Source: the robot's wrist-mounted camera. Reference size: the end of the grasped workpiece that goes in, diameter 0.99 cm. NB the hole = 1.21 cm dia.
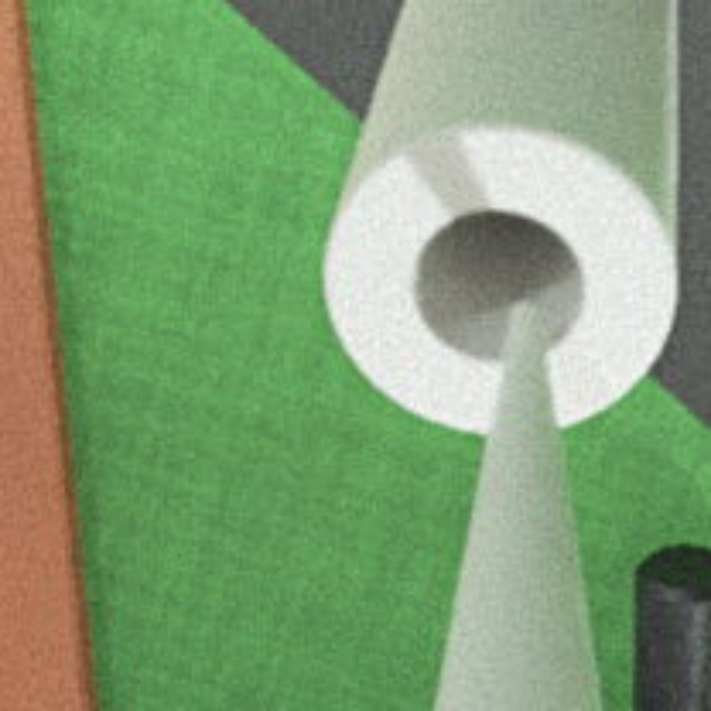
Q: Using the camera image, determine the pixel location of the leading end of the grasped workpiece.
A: (526, 313)

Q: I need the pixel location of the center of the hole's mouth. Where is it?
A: (498, 288)

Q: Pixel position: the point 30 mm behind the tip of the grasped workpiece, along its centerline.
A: (519, 637)

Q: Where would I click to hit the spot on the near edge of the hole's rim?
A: (509, 209)

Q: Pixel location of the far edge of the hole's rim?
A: (487, 363)

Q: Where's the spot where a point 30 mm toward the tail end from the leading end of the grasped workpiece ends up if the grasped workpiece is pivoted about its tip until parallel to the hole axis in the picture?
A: (491, 578)

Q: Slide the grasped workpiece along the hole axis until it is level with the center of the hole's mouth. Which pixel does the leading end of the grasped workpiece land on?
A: (528, 302)

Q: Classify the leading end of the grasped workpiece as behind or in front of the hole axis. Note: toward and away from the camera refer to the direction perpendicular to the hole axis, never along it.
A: Behind

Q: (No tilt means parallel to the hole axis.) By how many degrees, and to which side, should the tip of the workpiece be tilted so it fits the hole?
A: 4° to the right

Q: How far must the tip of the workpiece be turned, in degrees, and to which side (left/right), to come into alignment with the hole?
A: 4 degrees, right

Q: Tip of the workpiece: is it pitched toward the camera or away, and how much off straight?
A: Toward, 8°

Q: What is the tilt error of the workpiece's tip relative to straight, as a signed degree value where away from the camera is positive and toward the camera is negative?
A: -8°
